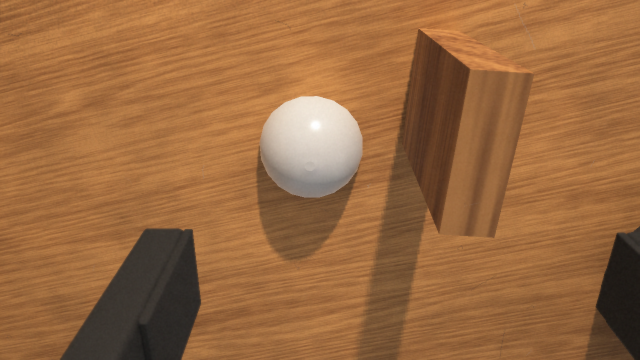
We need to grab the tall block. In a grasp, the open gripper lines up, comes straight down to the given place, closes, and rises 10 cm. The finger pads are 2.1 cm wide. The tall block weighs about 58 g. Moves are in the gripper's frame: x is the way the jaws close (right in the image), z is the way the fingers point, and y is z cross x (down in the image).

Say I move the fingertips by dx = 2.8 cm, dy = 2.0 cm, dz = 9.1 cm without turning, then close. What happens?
It's held firmly, and lifts cleanly.

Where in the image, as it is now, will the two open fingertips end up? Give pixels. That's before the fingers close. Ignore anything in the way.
(318, 184) and (548, 186)

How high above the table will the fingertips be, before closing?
4.8 cm
